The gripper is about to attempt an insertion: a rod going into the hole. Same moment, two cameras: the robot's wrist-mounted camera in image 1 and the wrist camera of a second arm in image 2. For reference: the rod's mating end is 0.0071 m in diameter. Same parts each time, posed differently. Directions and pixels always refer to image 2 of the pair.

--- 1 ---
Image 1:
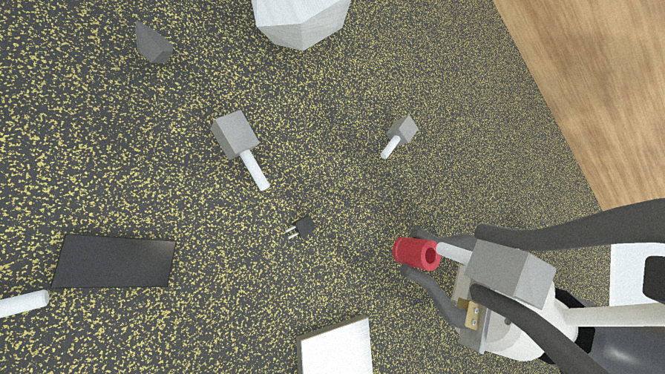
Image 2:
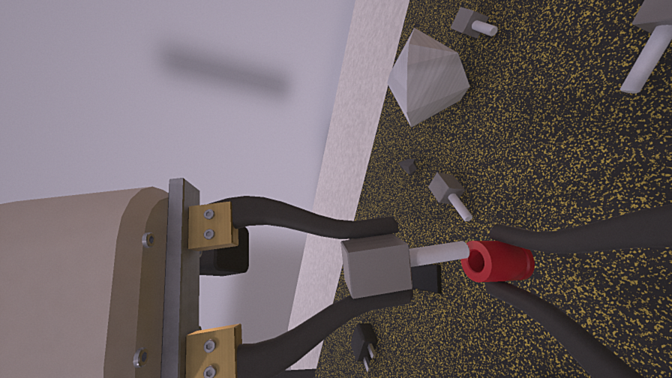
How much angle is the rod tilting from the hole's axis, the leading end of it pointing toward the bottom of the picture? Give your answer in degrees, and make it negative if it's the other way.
-7.5
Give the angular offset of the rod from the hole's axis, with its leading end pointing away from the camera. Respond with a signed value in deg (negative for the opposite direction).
-10.9
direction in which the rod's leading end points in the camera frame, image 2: [0.99, -0.12, 0.12]

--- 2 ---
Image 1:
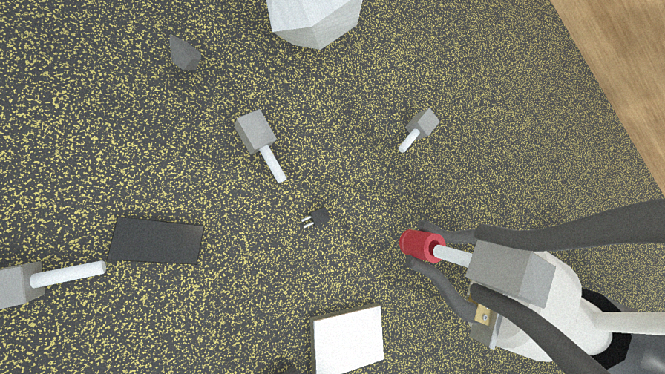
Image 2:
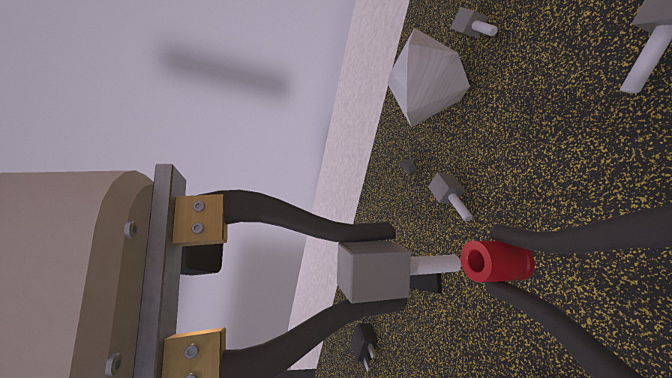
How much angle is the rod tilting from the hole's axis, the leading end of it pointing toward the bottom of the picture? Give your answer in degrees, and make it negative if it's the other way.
-2.1
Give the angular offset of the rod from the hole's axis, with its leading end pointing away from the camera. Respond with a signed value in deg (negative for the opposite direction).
0.2
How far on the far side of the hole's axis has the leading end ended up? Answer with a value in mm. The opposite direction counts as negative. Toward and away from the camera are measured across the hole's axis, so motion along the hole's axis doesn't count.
4.3
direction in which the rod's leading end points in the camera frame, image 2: [0.96, 0.02, 0.28]

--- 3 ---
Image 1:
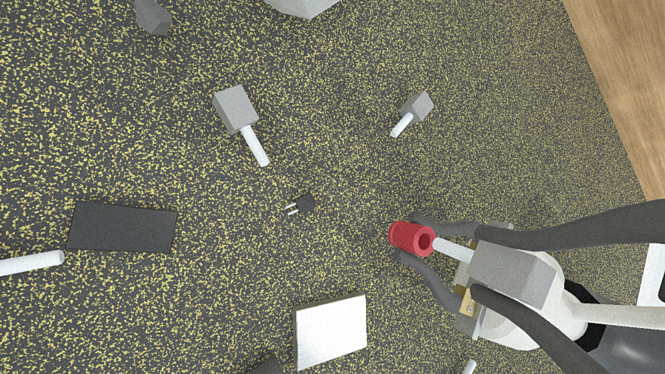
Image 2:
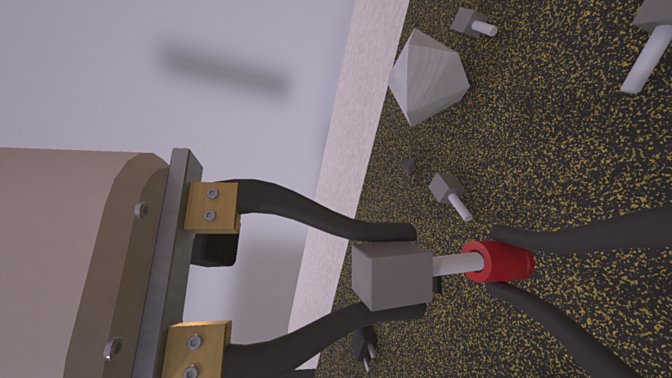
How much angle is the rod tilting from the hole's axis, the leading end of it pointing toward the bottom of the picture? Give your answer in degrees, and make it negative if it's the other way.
-4.5
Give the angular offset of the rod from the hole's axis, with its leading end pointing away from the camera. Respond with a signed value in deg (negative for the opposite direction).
0.0
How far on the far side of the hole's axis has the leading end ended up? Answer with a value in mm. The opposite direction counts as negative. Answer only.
-5.2
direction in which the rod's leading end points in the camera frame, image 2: [0.96, -0.02, 0.29]

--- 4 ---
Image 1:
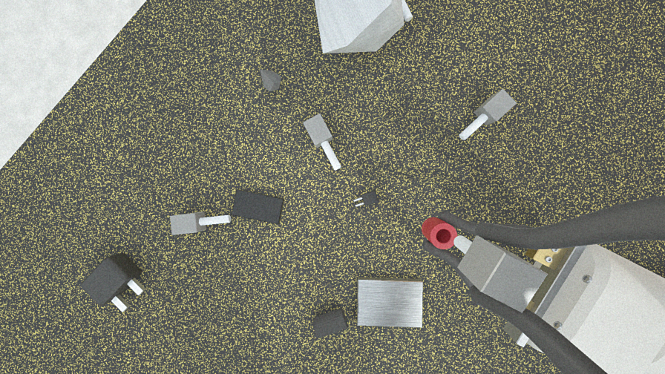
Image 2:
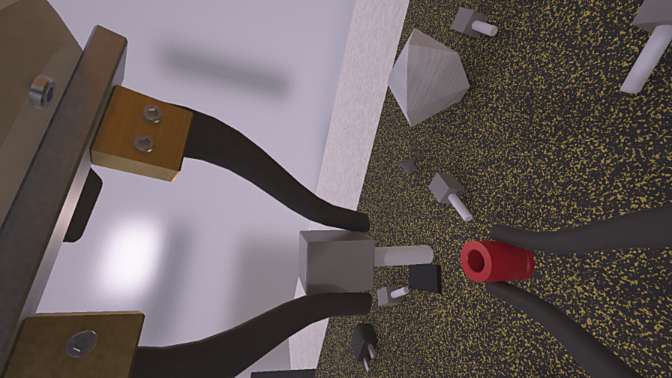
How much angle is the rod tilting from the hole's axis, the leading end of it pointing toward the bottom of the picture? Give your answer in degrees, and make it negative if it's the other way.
-1.9
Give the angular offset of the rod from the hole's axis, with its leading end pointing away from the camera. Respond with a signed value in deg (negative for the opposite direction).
0.2
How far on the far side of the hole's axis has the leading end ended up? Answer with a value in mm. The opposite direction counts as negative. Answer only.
-0.8
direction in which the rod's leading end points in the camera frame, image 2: [0.96, 0.03, 0.28]
